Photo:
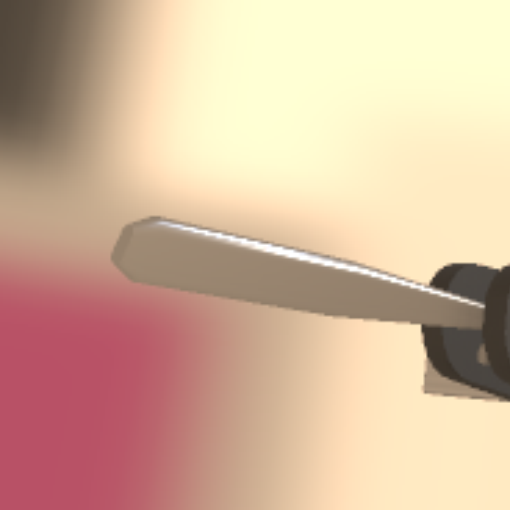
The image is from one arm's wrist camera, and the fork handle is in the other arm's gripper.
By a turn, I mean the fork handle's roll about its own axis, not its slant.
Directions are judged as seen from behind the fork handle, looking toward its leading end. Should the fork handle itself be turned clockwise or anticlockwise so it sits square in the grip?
clockwise
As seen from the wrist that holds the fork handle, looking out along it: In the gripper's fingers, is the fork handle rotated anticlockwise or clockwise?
anticlockwise
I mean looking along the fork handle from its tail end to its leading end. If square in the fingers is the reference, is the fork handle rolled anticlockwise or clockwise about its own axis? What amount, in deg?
28° anticlockwise
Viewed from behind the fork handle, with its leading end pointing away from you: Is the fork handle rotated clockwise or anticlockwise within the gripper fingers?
anticlockwise
